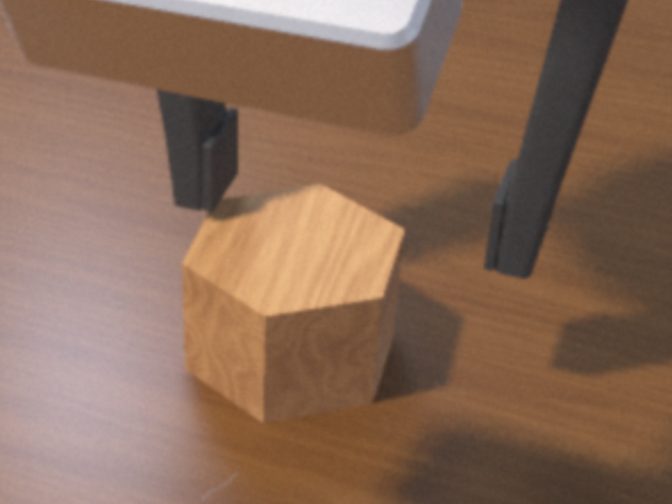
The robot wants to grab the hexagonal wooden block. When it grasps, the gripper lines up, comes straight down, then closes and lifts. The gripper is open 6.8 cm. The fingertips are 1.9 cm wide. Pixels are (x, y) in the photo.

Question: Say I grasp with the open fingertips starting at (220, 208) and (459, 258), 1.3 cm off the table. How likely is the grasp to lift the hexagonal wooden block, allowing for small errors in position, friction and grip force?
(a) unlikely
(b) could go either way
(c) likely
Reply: a
